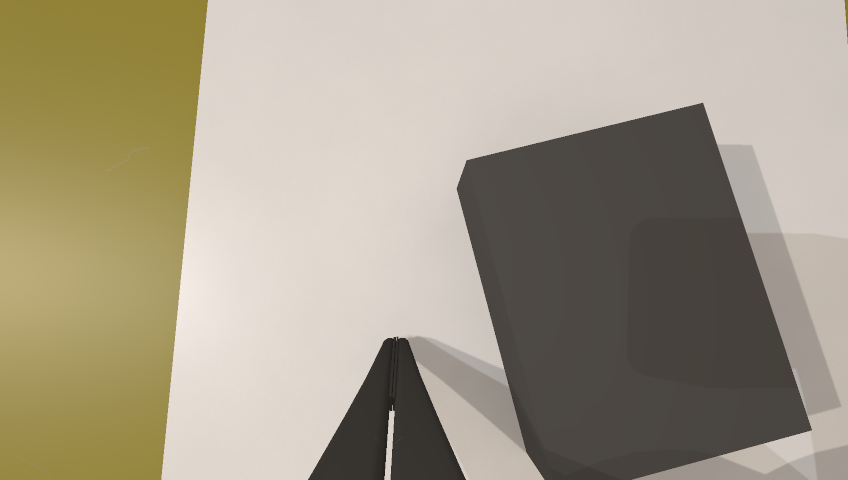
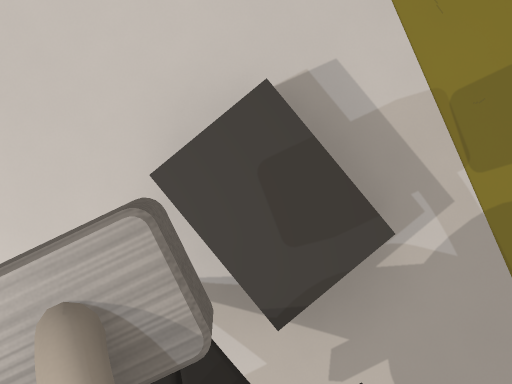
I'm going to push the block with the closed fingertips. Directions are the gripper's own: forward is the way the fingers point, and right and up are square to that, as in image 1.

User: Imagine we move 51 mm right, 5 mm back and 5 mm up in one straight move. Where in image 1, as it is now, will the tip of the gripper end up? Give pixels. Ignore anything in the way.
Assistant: [586, 334]

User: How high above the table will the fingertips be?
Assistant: 12 mm

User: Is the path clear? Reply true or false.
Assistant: false
